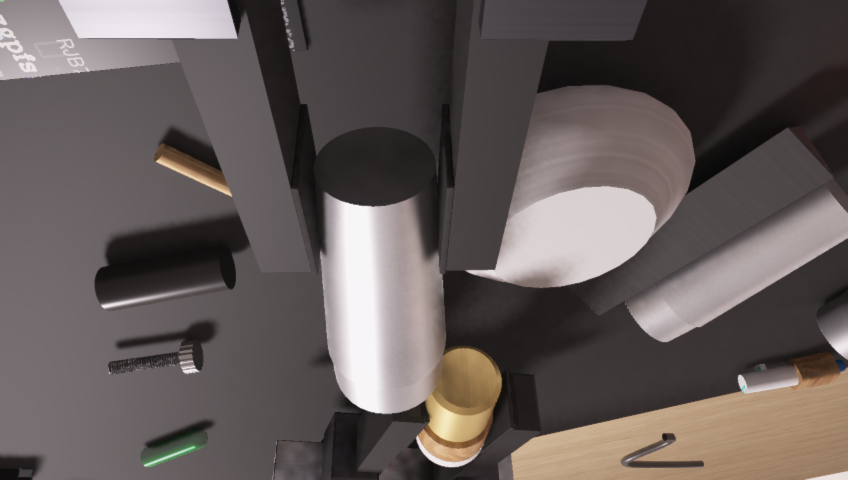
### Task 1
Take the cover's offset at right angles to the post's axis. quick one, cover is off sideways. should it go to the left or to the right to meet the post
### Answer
to the right
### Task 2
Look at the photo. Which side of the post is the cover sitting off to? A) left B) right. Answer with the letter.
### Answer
A
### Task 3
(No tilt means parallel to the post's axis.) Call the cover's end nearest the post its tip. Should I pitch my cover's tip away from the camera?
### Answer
Yes.
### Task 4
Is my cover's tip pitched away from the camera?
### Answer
No.
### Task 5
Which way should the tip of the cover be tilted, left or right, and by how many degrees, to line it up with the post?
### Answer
Left, 4 degrees
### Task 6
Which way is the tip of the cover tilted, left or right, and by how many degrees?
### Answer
Right, 4 degrees
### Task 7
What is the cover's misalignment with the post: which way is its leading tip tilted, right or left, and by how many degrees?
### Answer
Right, 4 degrees
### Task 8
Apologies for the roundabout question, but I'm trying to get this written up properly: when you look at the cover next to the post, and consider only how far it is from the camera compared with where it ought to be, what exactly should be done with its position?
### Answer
Move it farther from the camera
